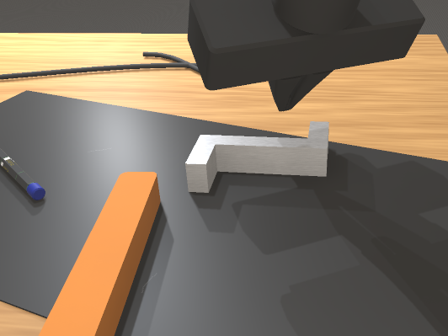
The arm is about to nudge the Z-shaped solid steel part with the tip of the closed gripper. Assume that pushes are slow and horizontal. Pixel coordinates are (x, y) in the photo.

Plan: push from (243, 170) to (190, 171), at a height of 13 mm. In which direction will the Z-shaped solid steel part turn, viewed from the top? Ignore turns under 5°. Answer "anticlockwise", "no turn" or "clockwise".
clockwise
